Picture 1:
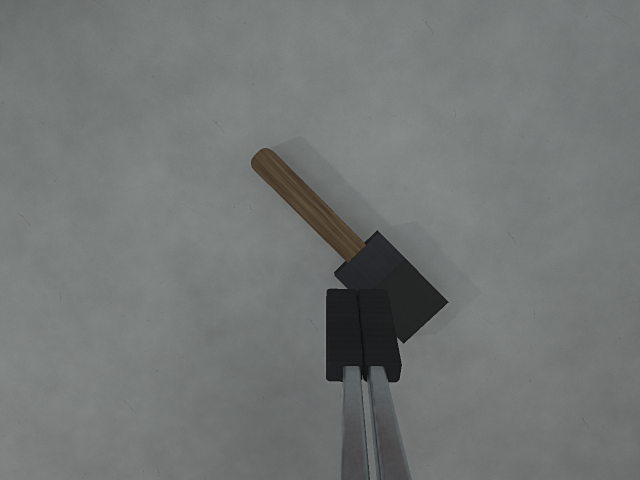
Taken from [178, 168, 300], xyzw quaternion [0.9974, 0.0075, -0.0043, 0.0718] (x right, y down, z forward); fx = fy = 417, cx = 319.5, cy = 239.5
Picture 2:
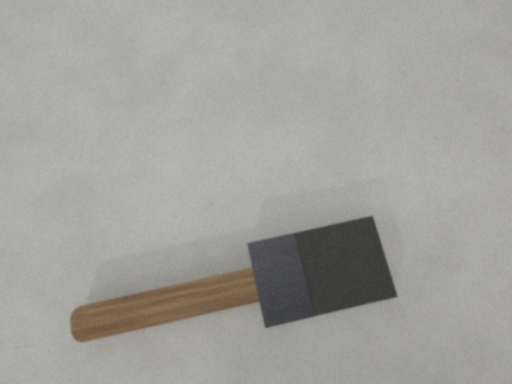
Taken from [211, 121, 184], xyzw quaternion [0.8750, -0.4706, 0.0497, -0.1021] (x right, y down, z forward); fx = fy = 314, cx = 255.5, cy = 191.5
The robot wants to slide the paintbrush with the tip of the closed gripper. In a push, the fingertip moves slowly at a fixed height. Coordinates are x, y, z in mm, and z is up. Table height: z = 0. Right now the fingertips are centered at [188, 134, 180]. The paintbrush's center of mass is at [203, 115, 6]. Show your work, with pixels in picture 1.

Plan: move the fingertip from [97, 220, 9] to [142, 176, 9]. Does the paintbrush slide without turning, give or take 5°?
Center of mass: [358, 254]
Path: [205, 100] to [271, 167]
Looking along the push, its line passes 1 mm left of the center of mass.
That leaves almost no lever to turn it.
Answer: Yes.
